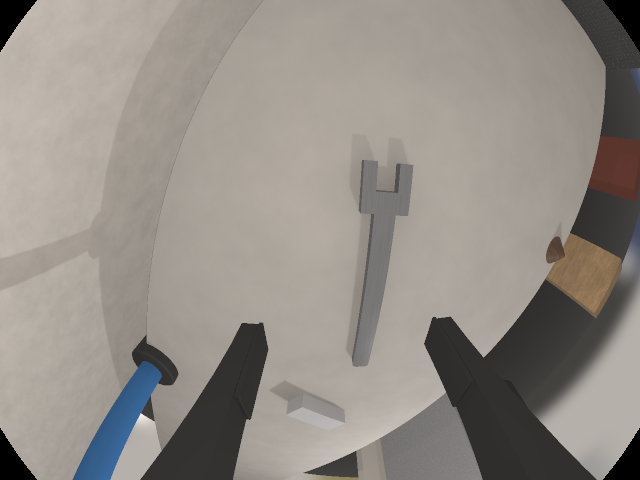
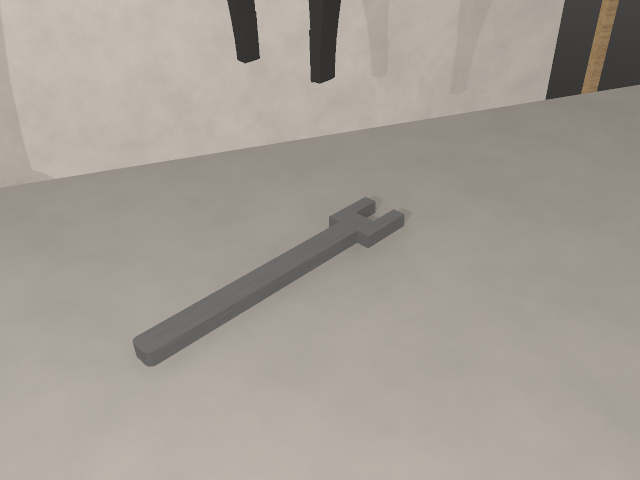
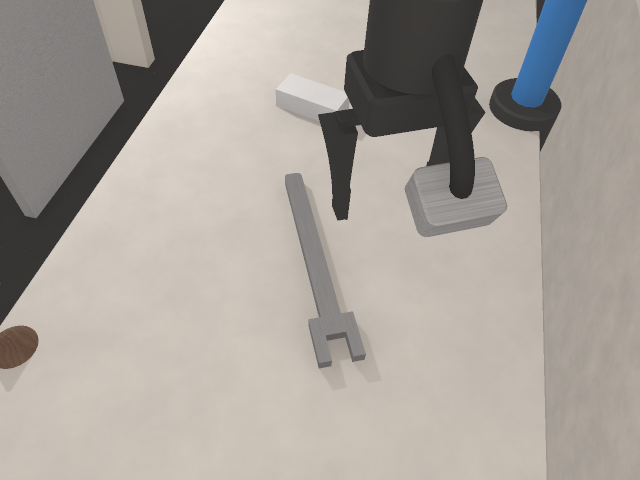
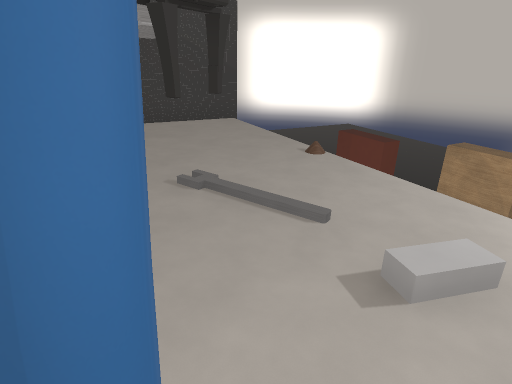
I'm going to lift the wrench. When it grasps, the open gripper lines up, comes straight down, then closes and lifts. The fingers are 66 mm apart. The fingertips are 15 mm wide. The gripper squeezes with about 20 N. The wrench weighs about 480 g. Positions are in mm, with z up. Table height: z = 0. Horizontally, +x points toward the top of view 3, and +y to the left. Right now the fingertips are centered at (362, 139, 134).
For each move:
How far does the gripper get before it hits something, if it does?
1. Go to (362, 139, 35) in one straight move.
All the way
